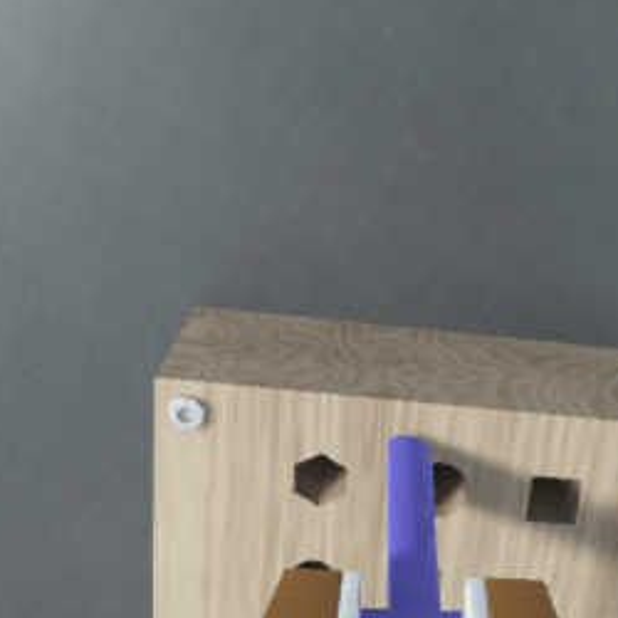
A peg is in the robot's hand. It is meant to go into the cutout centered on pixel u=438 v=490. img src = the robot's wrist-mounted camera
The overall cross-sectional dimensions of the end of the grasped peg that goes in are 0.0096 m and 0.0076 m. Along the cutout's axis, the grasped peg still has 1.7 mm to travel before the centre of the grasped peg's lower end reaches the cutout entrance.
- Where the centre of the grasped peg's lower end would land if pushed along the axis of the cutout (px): x=403, y=455
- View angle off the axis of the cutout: 26°
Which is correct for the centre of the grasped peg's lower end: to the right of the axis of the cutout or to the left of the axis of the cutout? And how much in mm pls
Left, 5.9 mm
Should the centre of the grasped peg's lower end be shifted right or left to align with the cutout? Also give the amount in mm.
Right, 5.9 mm
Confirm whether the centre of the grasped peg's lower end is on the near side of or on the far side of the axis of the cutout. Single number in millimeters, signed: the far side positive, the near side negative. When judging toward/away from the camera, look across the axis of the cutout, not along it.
-7.1
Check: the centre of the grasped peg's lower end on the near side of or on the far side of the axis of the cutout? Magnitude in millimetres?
Near side, 7.1 mm
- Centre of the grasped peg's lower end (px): x=403, y=459
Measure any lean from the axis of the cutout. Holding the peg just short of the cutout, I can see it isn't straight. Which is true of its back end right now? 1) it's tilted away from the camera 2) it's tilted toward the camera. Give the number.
1
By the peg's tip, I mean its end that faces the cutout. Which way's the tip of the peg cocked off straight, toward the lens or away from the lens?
Toward
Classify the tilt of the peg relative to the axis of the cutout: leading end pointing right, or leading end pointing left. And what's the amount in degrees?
Left, 1°
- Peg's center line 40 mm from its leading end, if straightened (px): x=403, y=573
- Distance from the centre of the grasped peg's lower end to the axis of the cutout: 9.2 mm
